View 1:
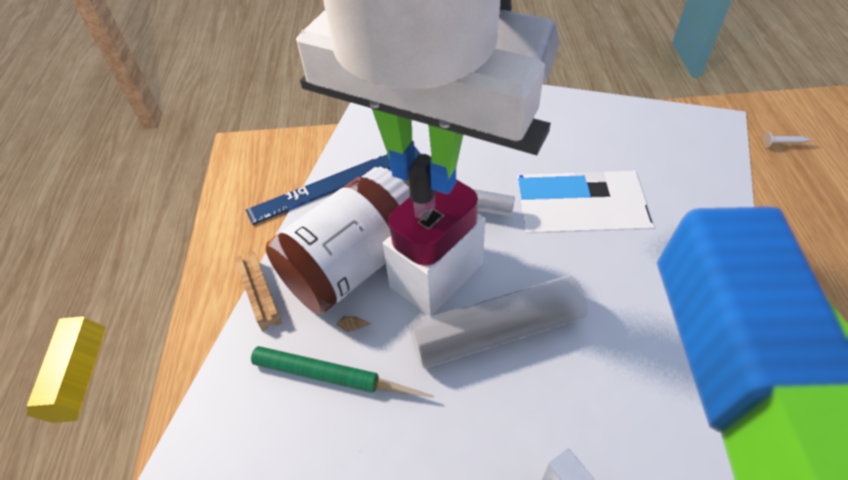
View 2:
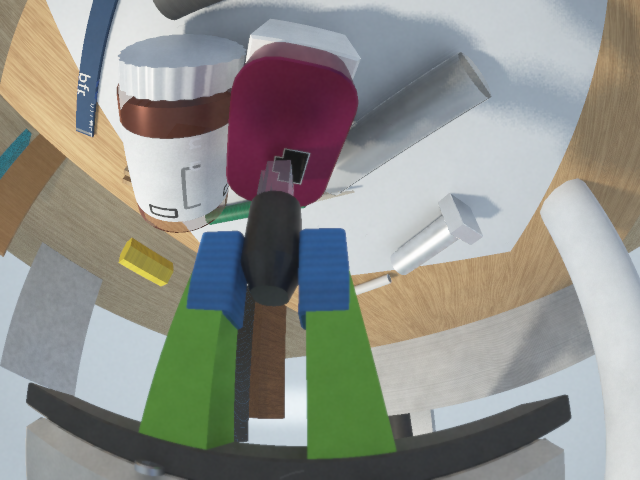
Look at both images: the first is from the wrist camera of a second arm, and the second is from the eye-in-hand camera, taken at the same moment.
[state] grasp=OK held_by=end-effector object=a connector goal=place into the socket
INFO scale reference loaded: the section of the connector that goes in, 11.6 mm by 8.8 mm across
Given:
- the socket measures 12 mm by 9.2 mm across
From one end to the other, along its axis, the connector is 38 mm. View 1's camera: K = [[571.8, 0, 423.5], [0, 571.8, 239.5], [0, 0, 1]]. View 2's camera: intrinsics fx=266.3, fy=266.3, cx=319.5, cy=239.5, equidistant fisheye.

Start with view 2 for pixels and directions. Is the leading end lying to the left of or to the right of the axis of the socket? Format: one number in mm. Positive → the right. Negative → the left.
-3.3

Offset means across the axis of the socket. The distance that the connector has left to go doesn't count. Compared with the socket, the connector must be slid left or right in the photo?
Right

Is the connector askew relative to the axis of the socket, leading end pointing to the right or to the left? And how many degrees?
0.0 deg

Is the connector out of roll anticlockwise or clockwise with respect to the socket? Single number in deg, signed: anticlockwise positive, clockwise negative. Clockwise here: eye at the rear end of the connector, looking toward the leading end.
15.5

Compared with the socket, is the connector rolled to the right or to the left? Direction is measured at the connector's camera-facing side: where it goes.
Left

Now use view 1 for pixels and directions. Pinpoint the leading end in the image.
(425, 211)

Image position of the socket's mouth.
(430, 218)

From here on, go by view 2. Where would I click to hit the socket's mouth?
(293, 167)

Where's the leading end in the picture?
(281, 175)

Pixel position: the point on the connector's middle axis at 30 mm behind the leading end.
(272, 264)

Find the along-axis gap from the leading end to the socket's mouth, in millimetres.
4.2 mm

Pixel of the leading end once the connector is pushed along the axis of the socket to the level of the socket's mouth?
(282, 167)

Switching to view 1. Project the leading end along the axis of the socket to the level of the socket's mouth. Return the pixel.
(425, 216)
